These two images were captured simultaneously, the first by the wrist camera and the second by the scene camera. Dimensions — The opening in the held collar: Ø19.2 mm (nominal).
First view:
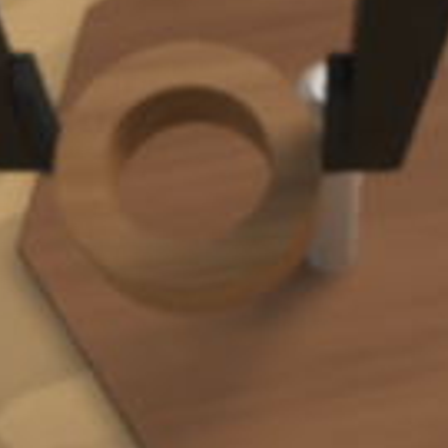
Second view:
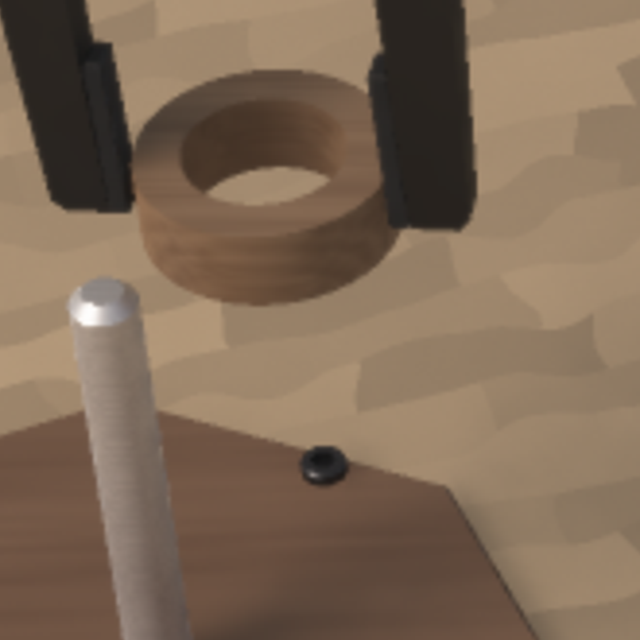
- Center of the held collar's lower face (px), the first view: (196, 195)
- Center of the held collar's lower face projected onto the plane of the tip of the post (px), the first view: (196, 196)
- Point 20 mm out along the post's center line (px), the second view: (79, 153)
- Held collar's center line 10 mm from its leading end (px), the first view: (187, 162)
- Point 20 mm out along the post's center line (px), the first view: (332, 1)
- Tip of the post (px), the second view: (101, 291)
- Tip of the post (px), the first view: (331, 84)
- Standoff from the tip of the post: 0.02 cm
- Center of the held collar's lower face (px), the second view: (272, 220)
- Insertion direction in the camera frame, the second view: [0.15, 0.84, 0.53]
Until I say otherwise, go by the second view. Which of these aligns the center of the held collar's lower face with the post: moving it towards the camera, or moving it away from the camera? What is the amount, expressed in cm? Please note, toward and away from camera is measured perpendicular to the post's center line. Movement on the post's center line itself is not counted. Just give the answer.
Towards, 0.83 cm
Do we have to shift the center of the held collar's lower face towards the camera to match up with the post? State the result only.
Yes
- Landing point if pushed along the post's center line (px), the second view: (272, 221)
